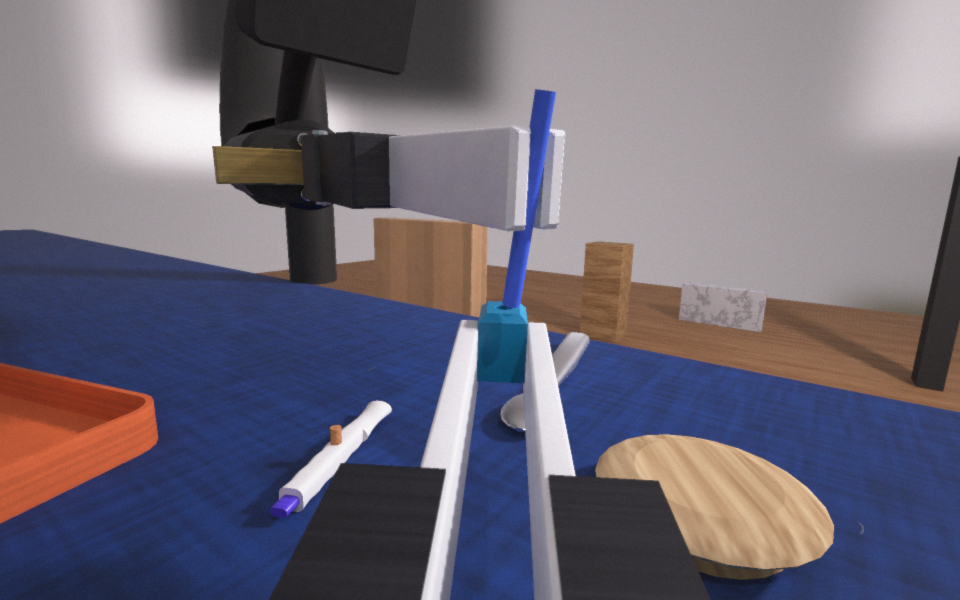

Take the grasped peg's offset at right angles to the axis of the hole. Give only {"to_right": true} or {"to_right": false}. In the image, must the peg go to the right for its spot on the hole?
{"to_right": false}

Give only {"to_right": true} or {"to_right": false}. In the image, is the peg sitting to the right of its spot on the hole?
{"to_right": true}

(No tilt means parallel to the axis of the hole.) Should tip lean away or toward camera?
toward

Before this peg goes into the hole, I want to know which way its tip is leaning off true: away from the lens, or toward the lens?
Away from the lens

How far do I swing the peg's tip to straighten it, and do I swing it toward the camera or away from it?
8°, toward the camera

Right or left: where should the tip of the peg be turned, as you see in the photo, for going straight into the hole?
right

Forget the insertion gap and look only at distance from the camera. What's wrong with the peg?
Too close to the camera.

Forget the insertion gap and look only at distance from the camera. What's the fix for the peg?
Move it away from the camera.

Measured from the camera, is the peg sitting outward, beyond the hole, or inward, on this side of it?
Inward
